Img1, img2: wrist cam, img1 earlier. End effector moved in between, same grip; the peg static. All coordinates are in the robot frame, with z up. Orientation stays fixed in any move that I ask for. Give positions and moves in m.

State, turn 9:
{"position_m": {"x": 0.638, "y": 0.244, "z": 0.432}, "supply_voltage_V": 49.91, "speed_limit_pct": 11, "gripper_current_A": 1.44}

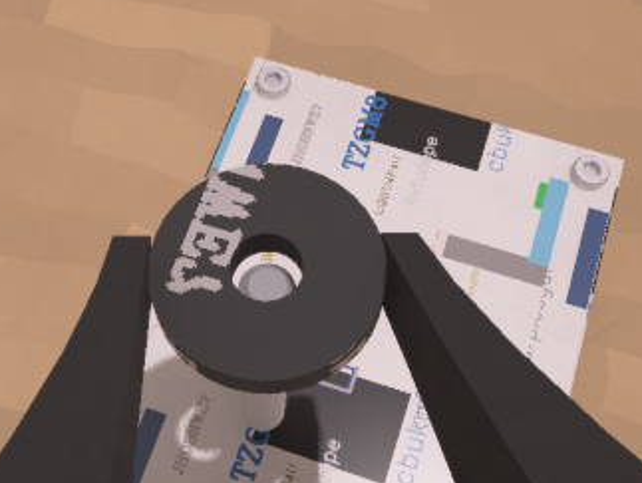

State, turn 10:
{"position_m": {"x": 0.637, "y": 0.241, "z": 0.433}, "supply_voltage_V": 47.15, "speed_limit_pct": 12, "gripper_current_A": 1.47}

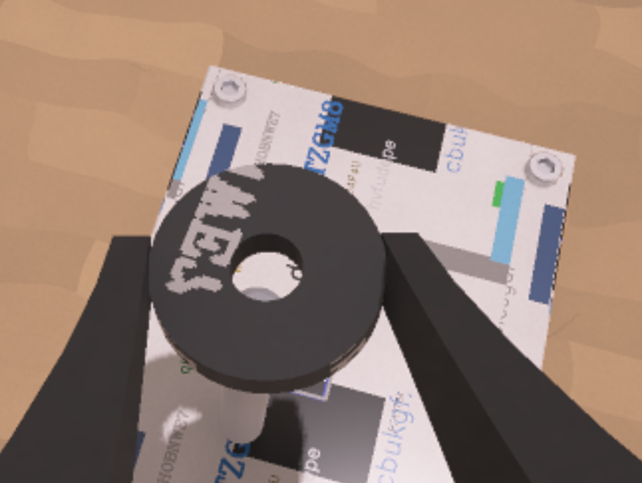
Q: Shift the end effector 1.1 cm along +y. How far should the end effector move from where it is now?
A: {"x": 0.000, "y": 0.011, "z": 0.000}
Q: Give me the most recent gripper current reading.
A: 1.47 A
